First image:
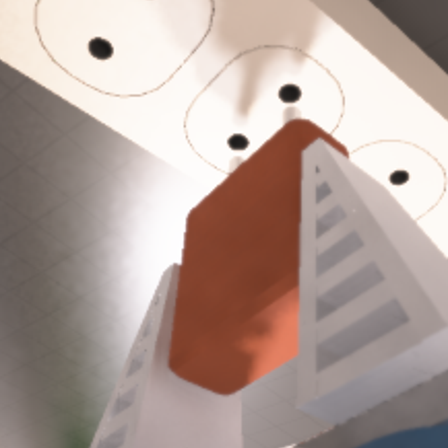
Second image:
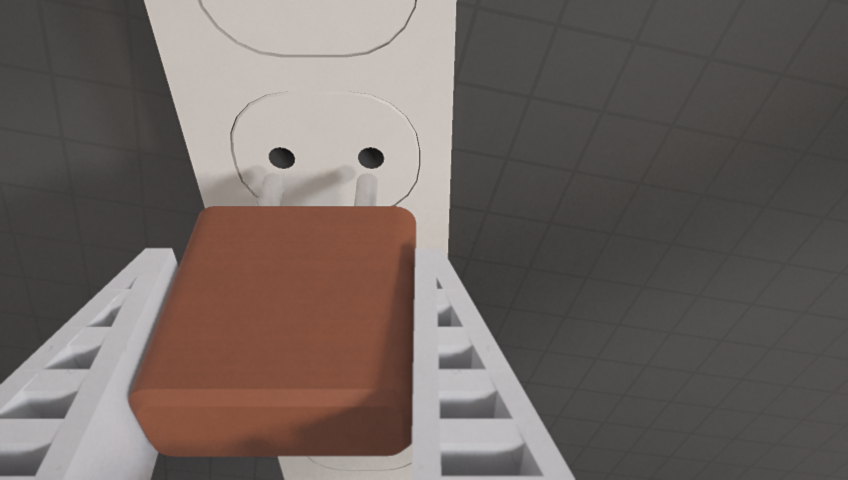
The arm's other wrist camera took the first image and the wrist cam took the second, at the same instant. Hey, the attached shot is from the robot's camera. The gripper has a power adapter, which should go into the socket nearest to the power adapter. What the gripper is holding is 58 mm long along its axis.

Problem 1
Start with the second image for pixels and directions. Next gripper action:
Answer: It's lined up and straight, so slide it straight in.
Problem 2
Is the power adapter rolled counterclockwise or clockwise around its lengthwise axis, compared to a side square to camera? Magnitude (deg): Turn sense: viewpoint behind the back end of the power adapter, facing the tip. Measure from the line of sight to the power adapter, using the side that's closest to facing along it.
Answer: 14.2° counterclockwise
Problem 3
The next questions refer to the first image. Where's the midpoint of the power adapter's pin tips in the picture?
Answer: (263, 138)
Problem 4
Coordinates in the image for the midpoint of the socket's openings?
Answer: (263, 119)
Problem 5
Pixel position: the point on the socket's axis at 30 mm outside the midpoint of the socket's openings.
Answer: (262, 203)
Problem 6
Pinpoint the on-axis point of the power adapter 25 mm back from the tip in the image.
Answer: (263, 212)
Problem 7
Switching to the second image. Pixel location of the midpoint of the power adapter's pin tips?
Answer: (321, 180)
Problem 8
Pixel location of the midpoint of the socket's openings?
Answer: (326, 158)
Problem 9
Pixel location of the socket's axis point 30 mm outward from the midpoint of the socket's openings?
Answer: (308, 256)
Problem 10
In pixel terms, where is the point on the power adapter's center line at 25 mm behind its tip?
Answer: (305, 266)
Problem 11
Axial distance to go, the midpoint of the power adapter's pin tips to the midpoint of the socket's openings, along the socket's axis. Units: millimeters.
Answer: 7.7 mm
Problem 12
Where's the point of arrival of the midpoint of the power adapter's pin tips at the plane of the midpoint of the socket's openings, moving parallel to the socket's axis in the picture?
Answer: (325, 158)
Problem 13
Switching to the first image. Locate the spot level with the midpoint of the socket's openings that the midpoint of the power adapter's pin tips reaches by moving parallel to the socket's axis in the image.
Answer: (263, 118)
